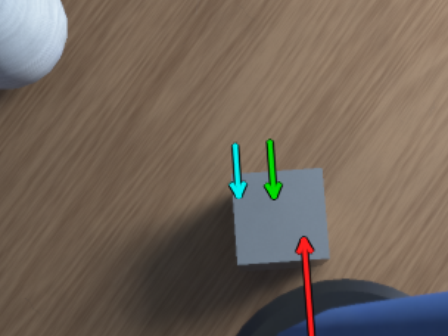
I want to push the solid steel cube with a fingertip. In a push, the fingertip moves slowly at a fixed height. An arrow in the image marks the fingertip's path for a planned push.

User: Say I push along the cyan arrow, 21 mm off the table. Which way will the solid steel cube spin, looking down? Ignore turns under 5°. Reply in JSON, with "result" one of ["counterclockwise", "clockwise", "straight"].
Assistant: {"result": "counterclockwise"}
